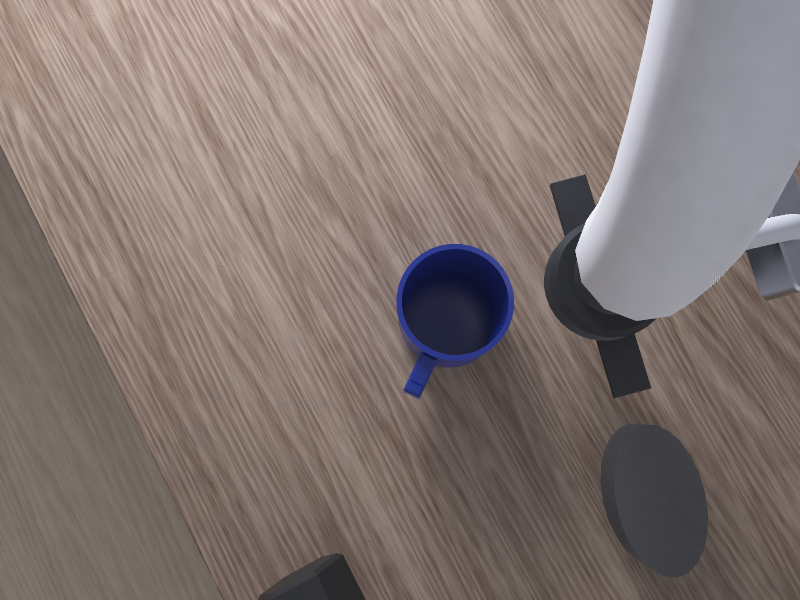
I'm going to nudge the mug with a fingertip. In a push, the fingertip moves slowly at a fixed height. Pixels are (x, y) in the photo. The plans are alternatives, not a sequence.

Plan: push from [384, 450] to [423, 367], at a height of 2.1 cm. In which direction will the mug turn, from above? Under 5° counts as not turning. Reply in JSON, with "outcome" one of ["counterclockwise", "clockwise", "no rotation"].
{"outcome": "no rotation"}

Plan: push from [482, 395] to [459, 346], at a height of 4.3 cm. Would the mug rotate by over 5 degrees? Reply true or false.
false

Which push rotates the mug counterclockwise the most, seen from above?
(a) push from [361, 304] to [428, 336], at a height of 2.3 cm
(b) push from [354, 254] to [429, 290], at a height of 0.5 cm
(a)
